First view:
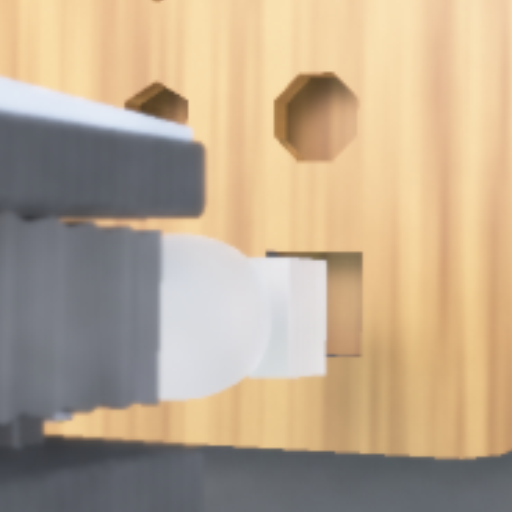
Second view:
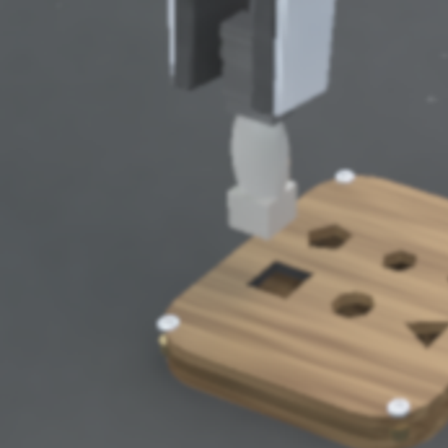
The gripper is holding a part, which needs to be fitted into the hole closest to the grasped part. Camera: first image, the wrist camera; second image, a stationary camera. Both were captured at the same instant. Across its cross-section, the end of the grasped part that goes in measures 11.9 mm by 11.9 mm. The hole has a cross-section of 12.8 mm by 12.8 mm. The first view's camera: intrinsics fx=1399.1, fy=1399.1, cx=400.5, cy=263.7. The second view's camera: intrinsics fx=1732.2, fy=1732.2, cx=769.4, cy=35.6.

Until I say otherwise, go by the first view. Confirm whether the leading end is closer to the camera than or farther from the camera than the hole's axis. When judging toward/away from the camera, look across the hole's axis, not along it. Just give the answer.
Closer
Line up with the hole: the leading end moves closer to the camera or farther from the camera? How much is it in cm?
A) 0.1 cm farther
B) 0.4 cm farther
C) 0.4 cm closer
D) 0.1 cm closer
B
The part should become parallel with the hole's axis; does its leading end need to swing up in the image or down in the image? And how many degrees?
1° up
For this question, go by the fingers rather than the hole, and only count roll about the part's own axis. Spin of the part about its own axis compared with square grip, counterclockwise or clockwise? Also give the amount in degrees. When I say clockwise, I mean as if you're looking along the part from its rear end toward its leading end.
0°
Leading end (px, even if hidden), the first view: x=276, y=316
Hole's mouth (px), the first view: x=312, y=303
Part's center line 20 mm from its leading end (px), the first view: x=190, y=316
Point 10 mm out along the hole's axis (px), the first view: x=280, y=305
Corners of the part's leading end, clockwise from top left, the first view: x=229, y=263, x=326, y=264, x=324, y=371, x=227, y=368
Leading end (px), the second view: x=263, y=222
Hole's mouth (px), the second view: x=280, y=279
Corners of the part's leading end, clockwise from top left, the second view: x=231, y=226, x=258, y=205, x=295, y=218, x=268, y=240
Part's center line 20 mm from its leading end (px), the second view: x=260, y=157
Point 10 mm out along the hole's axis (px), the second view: x=278, y=248
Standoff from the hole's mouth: 2.0 cm
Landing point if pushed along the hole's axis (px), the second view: x=268, y=286
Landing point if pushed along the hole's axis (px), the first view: x=342, y=312
